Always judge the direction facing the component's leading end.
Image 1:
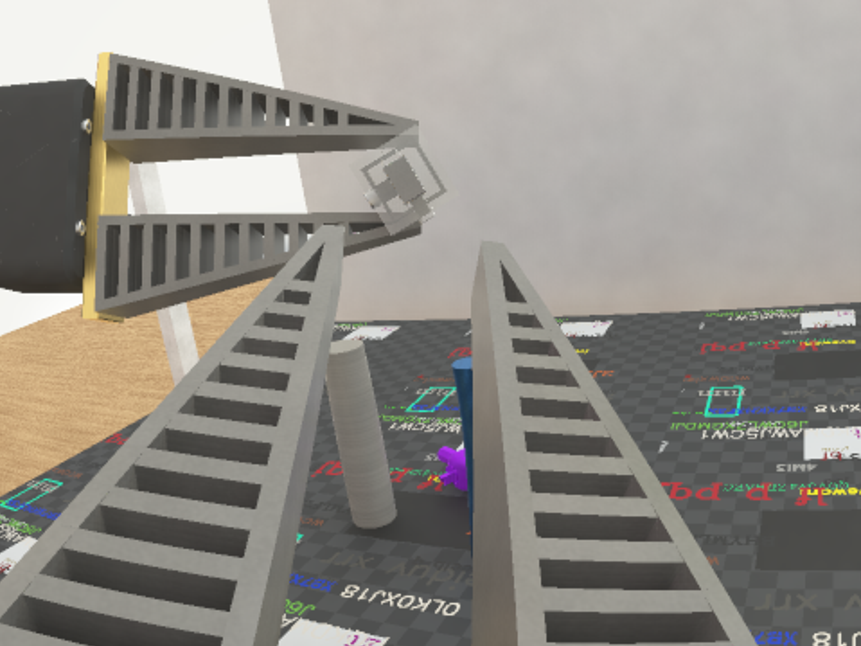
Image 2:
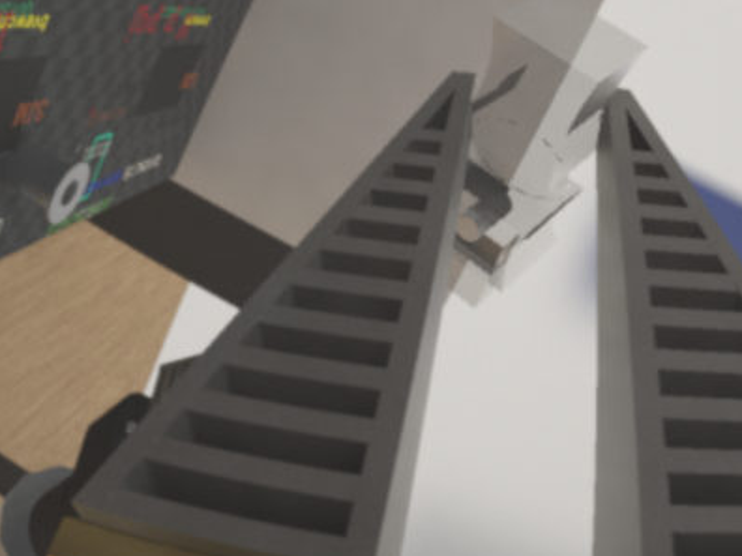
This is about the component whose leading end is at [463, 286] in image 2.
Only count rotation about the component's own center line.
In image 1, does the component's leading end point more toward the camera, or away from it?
Toward

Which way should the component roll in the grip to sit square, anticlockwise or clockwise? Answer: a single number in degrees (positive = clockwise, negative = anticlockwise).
30

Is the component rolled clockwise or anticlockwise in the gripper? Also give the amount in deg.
Anticlockwise, 30 degrees

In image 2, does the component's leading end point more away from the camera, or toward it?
Away
